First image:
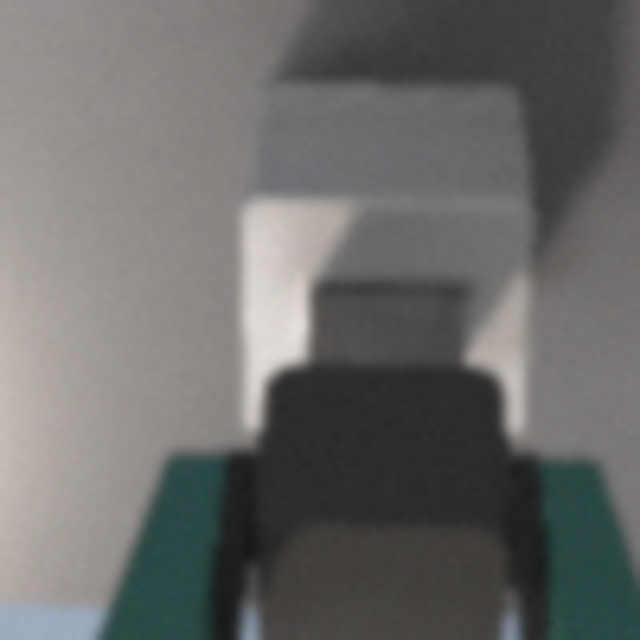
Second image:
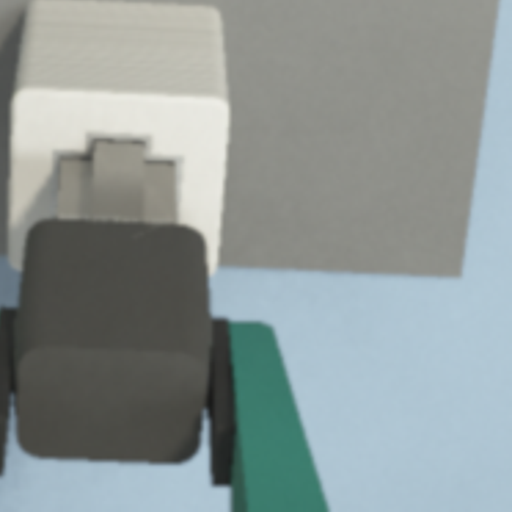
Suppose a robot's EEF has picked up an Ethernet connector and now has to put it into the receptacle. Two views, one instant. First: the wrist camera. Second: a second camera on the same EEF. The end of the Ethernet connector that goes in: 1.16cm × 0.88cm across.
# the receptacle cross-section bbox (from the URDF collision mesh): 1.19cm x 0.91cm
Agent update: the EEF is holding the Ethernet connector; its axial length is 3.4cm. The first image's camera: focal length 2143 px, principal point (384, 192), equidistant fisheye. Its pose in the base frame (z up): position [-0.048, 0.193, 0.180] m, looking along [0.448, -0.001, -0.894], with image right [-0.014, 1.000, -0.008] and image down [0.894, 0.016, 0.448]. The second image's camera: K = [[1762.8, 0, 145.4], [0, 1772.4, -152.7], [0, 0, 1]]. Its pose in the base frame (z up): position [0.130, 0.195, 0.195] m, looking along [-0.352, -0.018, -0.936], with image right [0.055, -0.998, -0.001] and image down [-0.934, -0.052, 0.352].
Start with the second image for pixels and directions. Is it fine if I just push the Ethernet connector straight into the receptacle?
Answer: Yes. It's lined up and straight, so guide it straight in.
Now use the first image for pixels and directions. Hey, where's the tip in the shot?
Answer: (385, 326)
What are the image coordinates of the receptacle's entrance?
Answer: (386, 325)
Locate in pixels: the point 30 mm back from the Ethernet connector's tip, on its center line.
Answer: (381, 561)
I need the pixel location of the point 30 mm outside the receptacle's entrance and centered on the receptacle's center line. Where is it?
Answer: (383, 559)
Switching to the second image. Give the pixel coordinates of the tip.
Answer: (116, 188)
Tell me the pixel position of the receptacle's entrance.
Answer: (116, 188)
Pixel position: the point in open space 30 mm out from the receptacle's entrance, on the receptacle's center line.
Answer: (110, 374)
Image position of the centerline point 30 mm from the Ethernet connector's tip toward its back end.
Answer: (111, 375)
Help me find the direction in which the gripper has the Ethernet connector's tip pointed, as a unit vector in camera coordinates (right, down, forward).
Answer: [0.00, -0.35, 0.94]
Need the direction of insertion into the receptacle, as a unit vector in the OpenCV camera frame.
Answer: [0.00, -0.35, 0.94]
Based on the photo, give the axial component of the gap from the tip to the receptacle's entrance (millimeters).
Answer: 0.2 mm
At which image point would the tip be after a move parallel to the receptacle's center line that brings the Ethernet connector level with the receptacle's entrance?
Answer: (116, 187)
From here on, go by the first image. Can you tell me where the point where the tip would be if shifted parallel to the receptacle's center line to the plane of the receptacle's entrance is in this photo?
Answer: (385, 325)
